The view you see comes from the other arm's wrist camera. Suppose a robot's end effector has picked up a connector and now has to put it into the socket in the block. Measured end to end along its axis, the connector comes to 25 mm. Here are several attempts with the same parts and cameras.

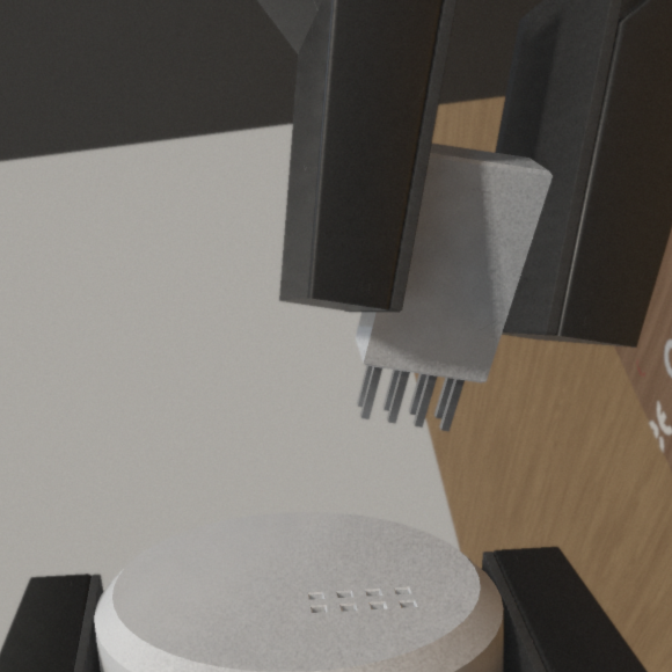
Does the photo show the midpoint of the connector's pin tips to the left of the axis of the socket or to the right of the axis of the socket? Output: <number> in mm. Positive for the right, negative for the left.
4.2

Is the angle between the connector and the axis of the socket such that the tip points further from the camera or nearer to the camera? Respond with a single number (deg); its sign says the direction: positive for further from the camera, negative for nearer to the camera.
9.7

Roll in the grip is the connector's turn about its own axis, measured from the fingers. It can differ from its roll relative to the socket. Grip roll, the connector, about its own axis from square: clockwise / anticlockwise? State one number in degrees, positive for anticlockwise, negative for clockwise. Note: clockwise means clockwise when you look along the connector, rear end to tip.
0.0

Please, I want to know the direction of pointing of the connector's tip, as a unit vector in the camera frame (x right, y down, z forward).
[-0.14, 0.88, 0.45]

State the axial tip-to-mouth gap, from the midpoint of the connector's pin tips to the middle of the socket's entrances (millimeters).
13.1 mm

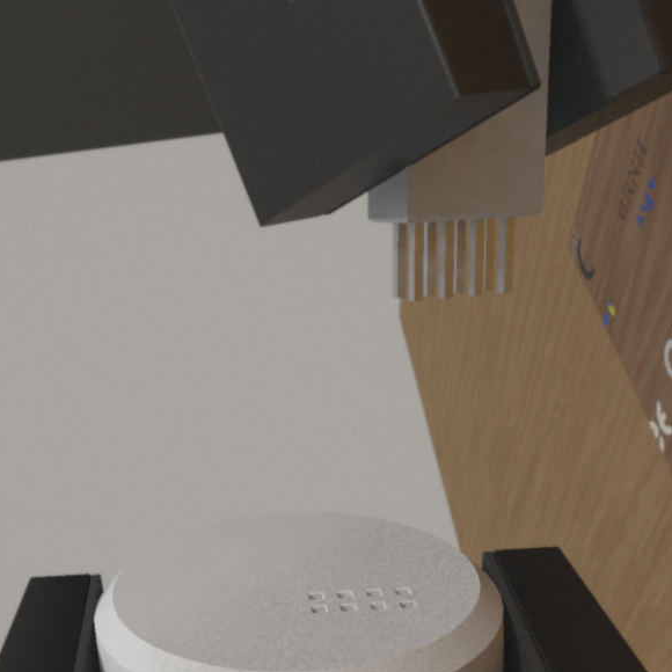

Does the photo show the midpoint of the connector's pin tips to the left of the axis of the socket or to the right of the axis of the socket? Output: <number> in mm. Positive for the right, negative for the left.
7.9

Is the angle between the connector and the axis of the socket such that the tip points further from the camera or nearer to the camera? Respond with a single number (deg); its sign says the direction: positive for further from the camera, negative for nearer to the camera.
-1.8

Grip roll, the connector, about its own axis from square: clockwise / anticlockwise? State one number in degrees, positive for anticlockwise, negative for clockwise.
-17.6

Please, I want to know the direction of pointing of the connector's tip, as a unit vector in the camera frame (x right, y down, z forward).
[0.05, 0.97, 0.23]

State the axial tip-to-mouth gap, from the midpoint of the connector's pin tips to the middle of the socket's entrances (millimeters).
26.4 mm

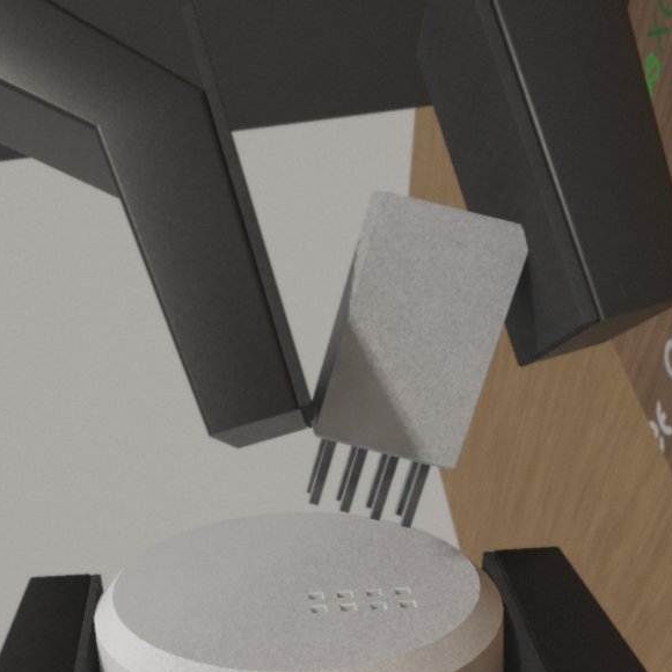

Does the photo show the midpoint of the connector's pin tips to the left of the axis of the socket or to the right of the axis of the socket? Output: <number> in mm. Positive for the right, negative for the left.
-0.1

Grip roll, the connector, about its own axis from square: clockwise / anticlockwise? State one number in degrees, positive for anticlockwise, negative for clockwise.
0.1

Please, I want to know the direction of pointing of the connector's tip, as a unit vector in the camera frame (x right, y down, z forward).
[-0.23, 0.94, 0.26]

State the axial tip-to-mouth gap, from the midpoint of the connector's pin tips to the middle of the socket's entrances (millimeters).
9.5 mm

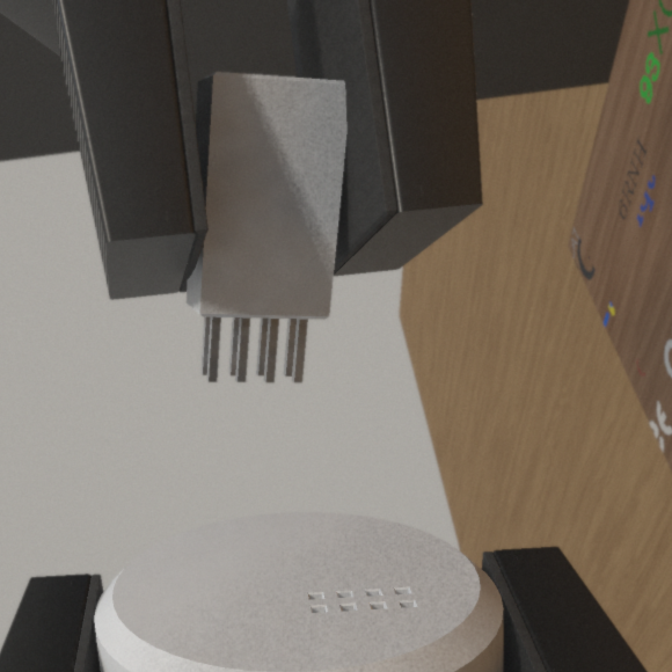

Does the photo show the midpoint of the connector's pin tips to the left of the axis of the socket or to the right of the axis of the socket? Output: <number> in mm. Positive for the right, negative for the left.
-8.5

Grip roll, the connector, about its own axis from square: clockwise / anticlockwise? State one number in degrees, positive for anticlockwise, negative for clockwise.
4.7

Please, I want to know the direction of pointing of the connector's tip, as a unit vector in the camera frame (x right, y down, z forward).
[-0.05, 0.96, 0.26]

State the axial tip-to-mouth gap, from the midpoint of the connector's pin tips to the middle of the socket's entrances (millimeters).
19.5 mm

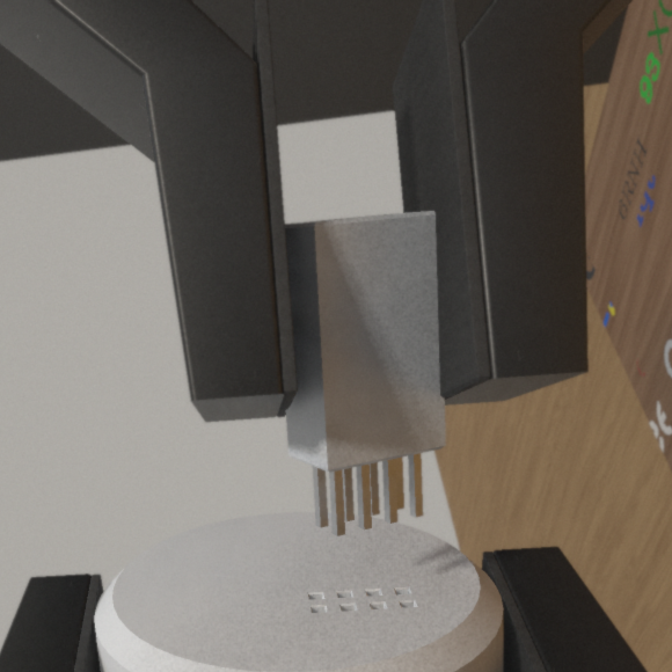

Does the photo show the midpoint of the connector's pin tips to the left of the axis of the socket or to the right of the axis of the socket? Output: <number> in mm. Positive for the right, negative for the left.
1.0

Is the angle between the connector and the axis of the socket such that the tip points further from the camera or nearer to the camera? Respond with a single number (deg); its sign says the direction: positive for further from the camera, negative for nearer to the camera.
-2.7

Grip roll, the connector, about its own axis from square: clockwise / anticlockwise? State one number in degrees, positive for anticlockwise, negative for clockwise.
26.3

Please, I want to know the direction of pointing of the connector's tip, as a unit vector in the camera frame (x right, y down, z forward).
[0.09, 0.97, 0.21]

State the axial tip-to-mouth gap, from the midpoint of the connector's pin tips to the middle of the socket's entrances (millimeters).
8.1 mm
